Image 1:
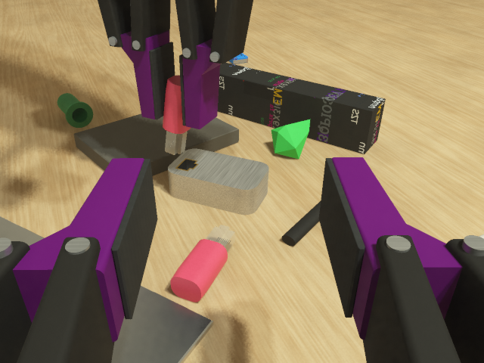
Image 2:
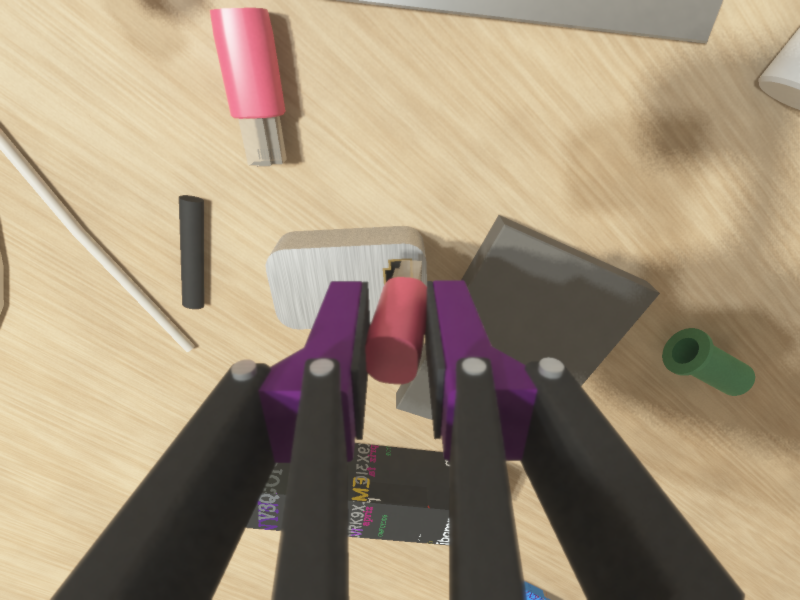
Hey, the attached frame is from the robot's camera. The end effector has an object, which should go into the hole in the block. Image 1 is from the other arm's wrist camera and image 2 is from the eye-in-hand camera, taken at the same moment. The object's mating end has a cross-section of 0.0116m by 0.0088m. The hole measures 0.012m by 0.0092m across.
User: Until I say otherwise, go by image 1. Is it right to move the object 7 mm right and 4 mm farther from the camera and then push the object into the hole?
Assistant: Not yet. Tilt the object's back end 9° left and 2° farther from the camera, pivoting on its tip. Roll it 3° counterclockwise, as seen from its back end. Then make that move, and push it straight in.
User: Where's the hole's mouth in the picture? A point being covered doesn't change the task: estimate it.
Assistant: (186, 164)
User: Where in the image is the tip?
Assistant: (174, 149)
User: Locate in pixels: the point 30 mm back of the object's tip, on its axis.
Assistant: (179, 103)
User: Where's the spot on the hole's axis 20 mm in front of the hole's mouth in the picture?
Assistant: (184, 135)
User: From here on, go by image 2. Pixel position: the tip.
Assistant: (411, 275)
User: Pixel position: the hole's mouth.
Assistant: (401, 275)
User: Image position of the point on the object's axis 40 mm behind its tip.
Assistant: (393, 352)
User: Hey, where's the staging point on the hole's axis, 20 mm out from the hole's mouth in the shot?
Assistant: (401, 303)
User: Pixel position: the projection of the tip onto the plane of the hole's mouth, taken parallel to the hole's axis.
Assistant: (410, 259)
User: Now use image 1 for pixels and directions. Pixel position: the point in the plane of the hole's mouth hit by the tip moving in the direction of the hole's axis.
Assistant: (176, 168)
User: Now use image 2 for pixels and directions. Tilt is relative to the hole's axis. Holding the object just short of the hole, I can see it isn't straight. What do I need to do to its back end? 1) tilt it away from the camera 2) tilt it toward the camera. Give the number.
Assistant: 2
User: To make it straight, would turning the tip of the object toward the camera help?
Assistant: No
